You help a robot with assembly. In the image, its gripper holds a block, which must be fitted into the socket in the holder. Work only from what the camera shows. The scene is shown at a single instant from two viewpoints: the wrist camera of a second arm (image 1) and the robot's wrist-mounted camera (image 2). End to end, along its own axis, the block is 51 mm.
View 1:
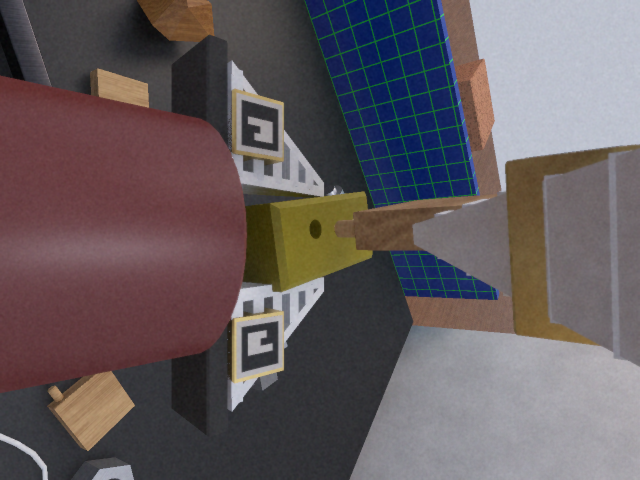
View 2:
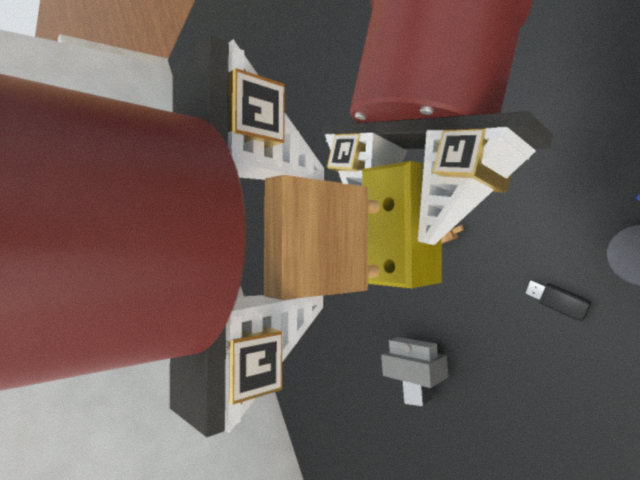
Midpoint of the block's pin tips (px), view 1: (361, 223)
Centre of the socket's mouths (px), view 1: (339, 223)
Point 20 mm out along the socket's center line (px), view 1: (391, 220)
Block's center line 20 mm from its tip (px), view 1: (417, 221)
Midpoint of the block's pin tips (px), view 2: (375, 238)
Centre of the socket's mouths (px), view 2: (388, 235)
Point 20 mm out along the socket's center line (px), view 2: (357, 236)
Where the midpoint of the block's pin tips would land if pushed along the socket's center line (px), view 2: (388, 238)
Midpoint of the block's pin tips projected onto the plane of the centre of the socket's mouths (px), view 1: (341, 224)
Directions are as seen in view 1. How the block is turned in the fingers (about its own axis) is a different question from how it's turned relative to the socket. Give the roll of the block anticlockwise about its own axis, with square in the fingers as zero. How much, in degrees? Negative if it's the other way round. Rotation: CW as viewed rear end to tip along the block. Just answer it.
0
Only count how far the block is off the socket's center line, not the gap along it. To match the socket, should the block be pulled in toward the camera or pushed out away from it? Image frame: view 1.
Pulled in
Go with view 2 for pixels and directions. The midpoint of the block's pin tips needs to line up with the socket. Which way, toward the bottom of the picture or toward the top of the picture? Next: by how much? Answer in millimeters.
Up, 1.3 mm
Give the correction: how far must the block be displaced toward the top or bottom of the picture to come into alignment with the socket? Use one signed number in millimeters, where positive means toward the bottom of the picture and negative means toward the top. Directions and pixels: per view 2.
-1.3 mm
